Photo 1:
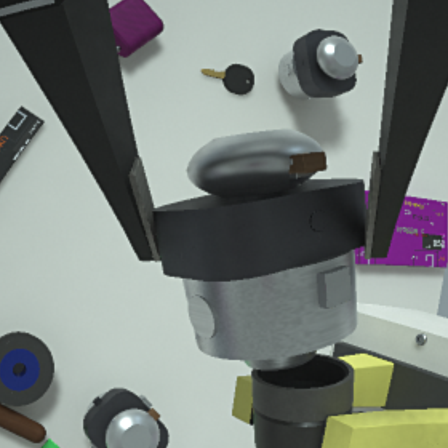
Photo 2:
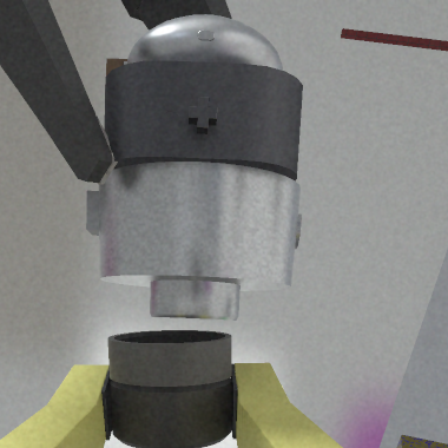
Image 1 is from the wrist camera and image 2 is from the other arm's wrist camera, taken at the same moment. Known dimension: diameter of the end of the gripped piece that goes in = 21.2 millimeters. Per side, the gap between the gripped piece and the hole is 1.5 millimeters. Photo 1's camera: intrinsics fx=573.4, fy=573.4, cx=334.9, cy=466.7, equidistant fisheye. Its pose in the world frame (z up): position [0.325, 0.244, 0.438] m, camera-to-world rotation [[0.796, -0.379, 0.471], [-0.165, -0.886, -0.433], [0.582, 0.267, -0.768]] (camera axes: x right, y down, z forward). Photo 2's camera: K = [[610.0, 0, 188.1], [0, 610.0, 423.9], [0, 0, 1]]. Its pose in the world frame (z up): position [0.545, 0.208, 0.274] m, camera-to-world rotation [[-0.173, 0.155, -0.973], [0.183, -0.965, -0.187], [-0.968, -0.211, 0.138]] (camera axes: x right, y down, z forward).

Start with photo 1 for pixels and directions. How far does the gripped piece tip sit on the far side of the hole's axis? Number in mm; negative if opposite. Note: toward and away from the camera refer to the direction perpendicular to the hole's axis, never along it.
1.9
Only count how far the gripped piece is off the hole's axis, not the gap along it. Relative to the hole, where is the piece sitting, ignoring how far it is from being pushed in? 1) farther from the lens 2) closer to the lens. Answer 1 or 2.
1
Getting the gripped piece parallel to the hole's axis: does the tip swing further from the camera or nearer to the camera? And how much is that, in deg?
nearer, 1°
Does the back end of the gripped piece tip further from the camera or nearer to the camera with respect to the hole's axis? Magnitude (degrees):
nearer, 1°
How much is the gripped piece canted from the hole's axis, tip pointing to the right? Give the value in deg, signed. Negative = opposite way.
6
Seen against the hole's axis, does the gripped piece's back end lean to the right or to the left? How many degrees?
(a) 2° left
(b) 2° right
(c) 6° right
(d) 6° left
d
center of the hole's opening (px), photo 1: (302, 370)
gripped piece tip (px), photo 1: (280, 355)
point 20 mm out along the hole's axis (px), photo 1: (302, 301)
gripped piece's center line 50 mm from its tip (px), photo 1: (257, 178)
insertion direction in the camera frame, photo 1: [-0.02, 0.85, 0.52]
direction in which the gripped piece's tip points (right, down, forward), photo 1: [0.09, 0.83, 0.54]
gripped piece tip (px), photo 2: (193, 319)
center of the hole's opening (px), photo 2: (169, 336)
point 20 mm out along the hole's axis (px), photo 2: (167, 247)
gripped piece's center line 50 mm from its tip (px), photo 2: (203, 93)
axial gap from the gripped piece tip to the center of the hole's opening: 3.7 mm
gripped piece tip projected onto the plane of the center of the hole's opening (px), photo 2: (194, 334)
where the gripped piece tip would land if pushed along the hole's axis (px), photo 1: (280, 368)
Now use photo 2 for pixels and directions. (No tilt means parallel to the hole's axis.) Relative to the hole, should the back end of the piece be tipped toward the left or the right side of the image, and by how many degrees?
Toward the left side, 3 degrees
